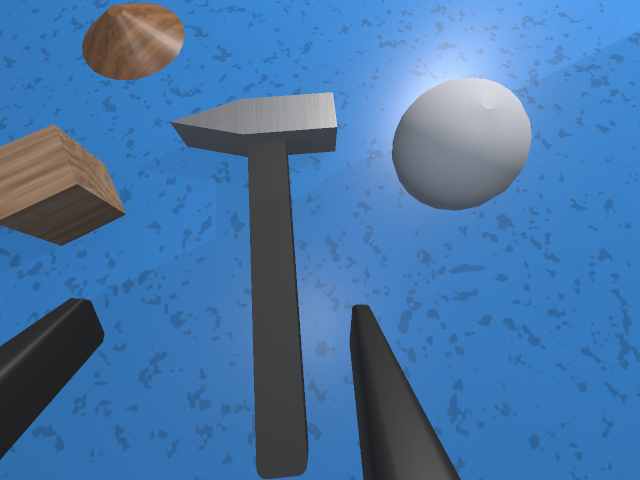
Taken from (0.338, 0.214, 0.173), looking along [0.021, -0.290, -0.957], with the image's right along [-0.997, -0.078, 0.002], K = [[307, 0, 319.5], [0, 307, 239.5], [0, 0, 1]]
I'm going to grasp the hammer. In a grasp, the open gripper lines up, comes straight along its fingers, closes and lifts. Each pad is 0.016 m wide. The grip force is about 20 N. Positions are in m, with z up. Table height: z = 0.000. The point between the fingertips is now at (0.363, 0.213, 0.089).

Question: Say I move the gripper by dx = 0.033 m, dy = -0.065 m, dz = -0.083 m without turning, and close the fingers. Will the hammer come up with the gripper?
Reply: No.

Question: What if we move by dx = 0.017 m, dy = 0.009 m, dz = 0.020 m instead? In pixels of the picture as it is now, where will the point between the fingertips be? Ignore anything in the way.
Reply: (103, 355)

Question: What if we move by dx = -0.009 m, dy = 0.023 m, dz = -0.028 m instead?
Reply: (265, 399)

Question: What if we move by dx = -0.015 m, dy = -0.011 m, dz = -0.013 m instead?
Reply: (291, 289)
